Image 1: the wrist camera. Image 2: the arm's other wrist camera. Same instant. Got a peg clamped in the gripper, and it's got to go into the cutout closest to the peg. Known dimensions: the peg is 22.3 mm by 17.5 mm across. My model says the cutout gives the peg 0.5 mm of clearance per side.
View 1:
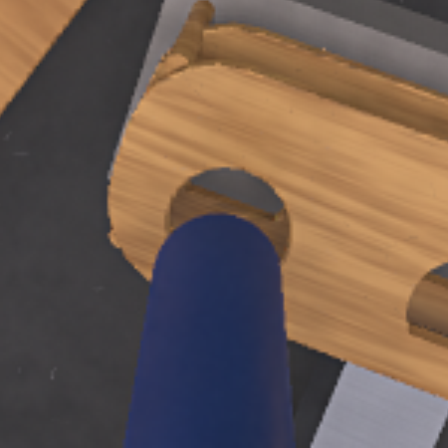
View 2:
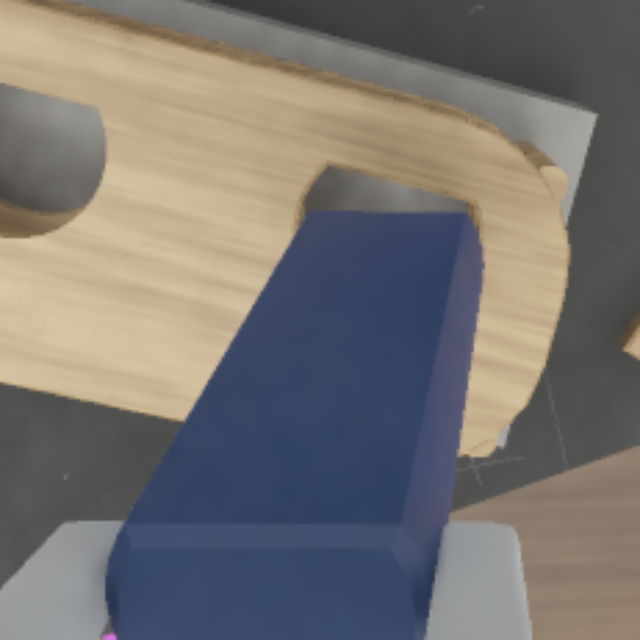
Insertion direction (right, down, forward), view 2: [-0.12, -0.32, 0.94]
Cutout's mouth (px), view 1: [228, 229]
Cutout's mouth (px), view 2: [388, 236]
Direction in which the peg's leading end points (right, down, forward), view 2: [0.02, -0.42, 0.91]

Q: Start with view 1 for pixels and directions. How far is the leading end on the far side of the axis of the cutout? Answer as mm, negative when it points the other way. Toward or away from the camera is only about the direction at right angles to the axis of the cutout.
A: -0.4

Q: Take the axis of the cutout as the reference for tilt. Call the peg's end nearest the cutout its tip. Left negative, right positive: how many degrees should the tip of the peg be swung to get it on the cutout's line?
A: 6.3°

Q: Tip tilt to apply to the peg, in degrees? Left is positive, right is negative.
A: -6.3°
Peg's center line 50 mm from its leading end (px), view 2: [329, 437]

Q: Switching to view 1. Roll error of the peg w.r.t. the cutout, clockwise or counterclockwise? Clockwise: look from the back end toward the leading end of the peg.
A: Counterclockwise

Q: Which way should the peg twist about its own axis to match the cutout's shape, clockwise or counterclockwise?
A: Clockwise
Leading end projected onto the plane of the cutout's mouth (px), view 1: [228, 226]

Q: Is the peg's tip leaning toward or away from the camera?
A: It's leaning away from the camera.

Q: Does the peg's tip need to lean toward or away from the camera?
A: It needs to lean toward the camera.
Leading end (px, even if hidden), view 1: [217, 275]
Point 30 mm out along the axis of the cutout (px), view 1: [199, 348]
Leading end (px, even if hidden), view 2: [390, 260]
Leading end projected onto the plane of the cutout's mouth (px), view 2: [388, 240]
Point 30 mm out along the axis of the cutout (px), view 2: [395, 287]
